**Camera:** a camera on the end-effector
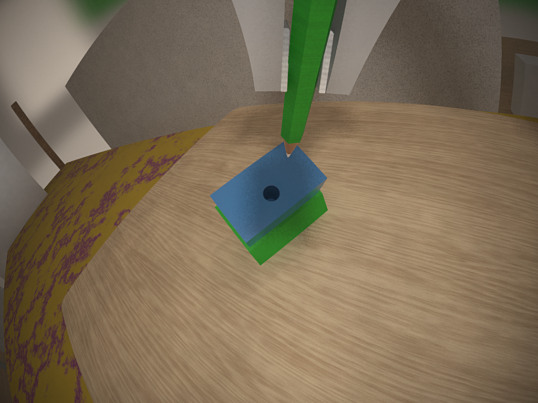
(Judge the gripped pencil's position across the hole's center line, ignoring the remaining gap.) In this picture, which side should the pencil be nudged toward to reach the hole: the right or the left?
It should be nudged toward the left.

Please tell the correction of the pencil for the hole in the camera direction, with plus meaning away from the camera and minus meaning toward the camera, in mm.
-9 mm

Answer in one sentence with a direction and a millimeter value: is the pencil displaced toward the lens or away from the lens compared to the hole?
It is displaced 9 mm away from the lens.
